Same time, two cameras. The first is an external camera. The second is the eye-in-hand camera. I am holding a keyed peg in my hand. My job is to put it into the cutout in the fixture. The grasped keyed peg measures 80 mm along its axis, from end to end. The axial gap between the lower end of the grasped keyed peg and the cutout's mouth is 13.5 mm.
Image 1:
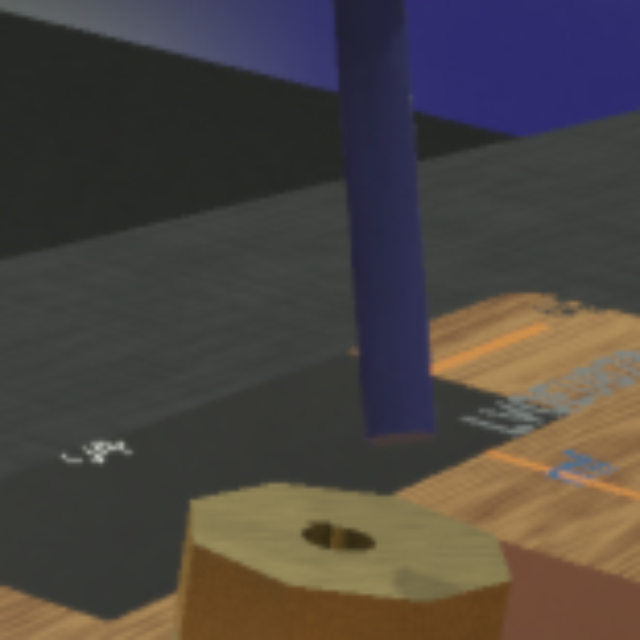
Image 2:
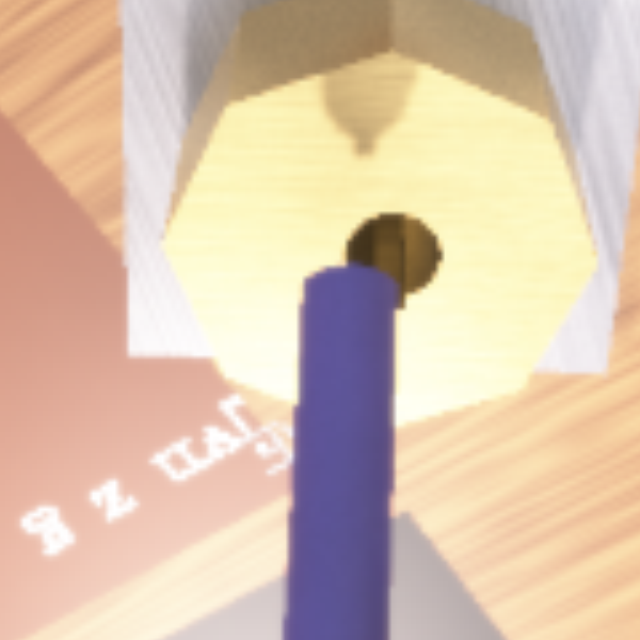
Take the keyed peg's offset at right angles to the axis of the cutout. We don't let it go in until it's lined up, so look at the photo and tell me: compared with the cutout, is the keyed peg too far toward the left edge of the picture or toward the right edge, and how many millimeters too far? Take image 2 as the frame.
Toward the left edge, 4 mm
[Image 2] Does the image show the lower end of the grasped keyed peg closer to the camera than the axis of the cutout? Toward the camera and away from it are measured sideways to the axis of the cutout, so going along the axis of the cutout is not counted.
yes
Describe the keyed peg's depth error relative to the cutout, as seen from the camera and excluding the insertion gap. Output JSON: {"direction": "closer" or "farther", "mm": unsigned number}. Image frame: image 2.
{"direction": "closer", "mm": 4}
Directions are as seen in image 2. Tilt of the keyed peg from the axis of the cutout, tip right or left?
right
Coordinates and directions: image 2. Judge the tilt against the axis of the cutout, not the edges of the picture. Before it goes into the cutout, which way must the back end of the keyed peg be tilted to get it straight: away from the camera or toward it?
The back end must be tilted 29° toward the camera.
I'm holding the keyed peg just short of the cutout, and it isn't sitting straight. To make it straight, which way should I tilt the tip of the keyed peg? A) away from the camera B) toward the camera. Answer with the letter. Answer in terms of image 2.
A
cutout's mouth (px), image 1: (338, 538)
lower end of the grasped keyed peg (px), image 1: (400, 438)
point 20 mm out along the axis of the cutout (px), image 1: (365, 375)
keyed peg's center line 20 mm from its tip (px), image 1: (388, 267)
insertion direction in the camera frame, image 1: [-0.11, 0.91, 0.39]
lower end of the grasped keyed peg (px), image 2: (349, 291)
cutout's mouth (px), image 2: (393, 255)
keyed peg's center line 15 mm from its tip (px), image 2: (343, 445)
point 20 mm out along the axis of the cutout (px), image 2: (395, 366)
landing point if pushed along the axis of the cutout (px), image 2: (351, 220)
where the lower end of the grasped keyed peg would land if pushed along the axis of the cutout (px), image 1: (381, 548)
